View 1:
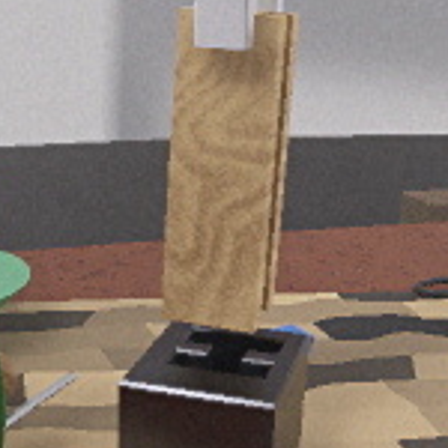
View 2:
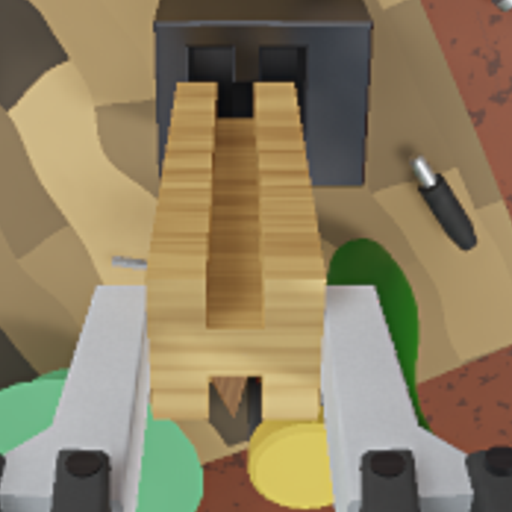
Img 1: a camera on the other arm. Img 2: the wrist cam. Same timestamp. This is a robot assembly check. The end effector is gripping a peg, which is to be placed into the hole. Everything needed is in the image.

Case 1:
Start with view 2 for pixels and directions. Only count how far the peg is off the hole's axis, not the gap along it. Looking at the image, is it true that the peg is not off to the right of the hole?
Yes
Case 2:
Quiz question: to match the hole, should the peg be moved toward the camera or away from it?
Toward it
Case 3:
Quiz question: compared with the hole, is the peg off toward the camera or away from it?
Away from it
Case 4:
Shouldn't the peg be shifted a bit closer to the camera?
Yes
